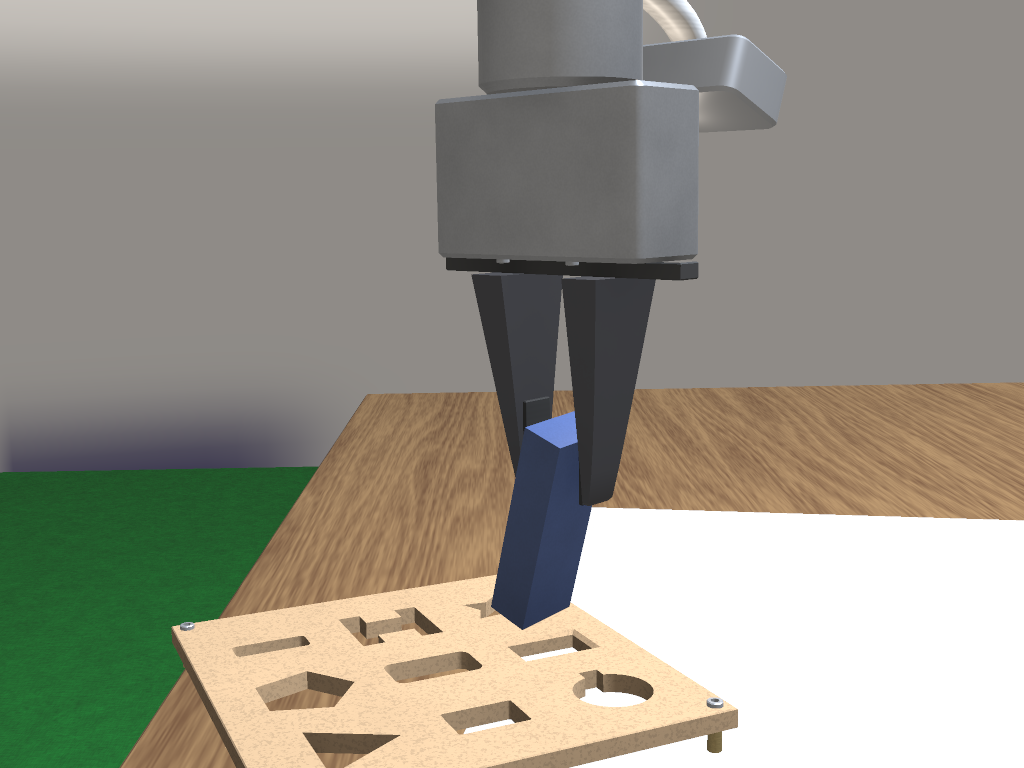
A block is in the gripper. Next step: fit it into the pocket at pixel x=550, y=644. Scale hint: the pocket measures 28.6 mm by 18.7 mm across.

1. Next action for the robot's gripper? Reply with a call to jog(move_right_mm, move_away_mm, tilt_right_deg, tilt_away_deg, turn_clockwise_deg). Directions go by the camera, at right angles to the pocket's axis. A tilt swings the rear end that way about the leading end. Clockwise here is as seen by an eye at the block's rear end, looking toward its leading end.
jog(7.8, -20.2, -11, 16, 22)
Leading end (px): (530,606)
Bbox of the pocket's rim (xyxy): [507, 630, 594, 659]
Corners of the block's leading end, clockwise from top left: (490,606), (538,584), (569,606), (522,630)
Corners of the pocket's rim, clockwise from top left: (507,642), (572,630), (594,646), (528,659)
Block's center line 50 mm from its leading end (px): (552,501)
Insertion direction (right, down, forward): [0.02, 0.99, 0.15]
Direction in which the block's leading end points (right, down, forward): [-0.16, 0.89, 0.42]
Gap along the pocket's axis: 8.2 mm
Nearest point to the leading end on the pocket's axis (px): (550,624)
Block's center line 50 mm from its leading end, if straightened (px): (528,485)
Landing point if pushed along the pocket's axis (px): (530,626)
